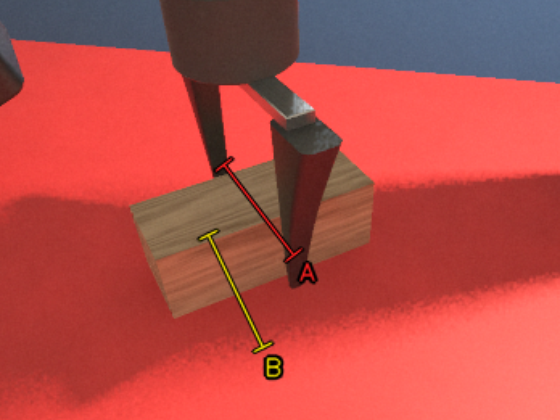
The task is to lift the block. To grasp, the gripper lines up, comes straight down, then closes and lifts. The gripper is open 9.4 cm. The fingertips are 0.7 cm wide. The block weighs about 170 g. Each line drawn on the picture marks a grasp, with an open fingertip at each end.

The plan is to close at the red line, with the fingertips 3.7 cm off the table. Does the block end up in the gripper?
Yes
